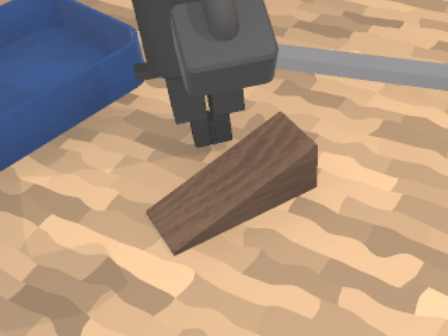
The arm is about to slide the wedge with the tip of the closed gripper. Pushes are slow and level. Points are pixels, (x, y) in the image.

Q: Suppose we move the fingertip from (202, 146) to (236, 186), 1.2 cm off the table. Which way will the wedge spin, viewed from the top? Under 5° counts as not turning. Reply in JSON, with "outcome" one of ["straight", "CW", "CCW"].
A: {"outcome": "CCW"}
